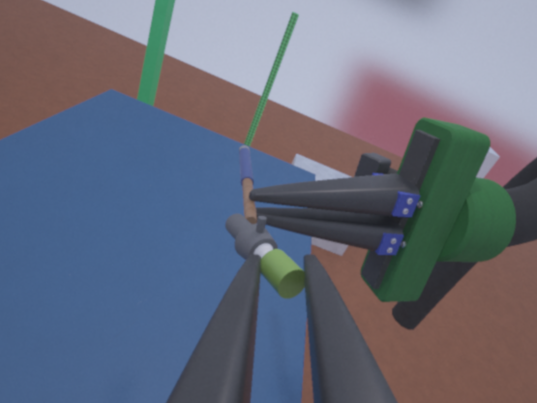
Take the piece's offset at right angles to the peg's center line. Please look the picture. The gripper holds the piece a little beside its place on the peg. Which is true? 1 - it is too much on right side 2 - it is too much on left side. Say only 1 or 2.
2
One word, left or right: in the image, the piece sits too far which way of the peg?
left
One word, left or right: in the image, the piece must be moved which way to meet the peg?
right
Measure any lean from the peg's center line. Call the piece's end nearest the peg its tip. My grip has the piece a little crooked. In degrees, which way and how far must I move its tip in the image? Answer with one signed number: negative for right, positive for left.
-23°
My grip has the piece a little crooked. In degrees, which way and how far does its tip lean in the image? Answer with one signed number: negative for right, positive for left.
23°
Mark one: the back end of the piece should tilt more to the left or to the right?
left
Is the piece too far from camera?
No
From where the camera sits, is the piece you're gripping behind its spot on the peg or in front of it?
In front
